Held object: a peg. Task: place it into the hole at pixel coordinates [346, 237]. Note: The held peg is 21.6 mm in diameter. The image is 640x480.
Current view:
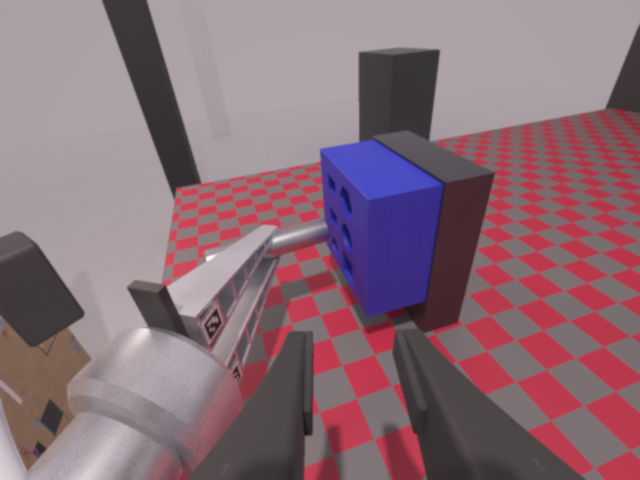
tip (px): (326, 229)
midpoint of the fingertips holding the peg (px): (272, 239)
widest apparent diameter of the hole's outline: 29 px
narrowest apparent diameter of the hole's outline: 8 px
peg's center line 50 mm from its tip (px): (271, 244)
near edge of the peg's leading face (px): (329, 228)
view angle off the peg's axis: 73°
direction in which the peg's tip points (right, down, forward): [0.92, -0.27, 0.27]
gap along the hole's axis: 12 mm
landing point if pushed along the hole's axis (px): (339, 226)
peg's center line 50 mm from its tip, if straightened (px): (270, 241)
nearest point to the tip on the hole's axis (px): (332, 240)
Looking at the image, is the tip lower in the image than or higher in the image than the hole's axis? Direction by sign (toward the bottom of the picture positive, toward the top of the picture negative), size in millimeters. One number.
-11
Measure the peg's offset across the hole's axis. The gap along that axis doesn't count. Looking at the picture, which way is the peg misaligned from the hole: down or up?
Up
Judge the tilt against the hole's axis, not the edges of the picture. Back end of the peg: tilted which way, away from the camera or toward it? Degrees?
Toward the camera, 5°
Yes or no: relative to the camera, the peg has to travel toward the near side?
Yes
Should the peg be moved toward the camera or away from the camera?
toward the camera
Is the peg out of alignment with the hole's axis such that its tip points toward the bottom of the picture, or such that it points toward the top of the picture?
up
